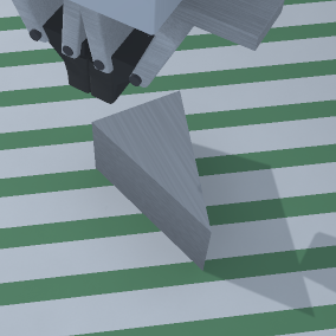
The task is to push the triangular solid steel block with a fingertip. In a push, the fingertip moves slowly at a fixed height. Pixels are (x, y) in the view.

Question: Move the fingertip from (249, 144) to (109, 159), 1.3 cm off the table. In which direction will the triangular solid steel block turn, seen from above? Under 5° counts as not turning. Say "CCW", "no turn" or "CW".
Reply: CCW
